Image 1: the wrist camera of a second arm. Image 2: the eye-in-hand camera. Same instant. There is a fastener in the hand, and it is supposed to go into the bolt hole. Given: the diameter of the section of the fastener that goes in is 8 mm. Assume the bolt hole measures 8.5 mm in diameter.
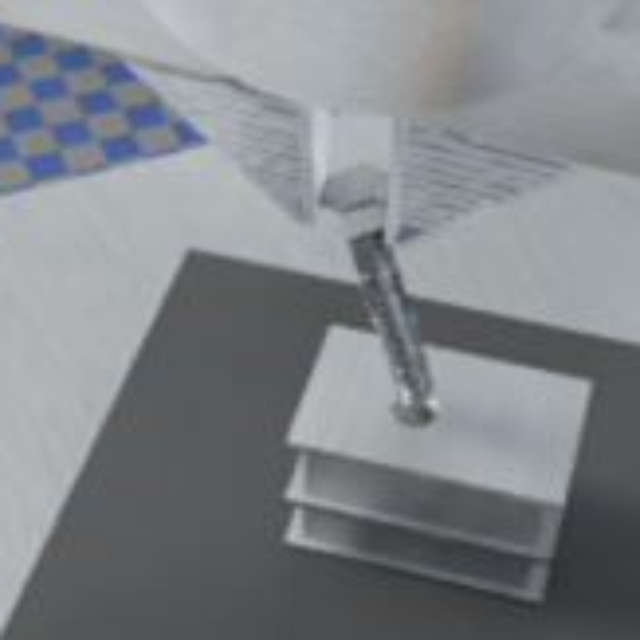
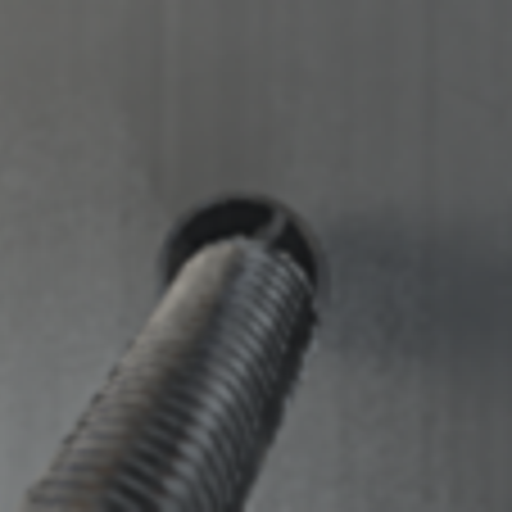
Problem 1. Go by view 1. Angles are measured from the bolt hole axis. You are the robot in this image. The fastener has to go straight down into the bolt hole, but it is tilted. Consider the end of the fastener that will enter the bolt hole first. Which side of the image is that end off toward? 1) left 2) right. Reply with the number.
2

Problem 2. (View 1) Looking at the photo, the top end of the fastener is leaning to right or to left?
left
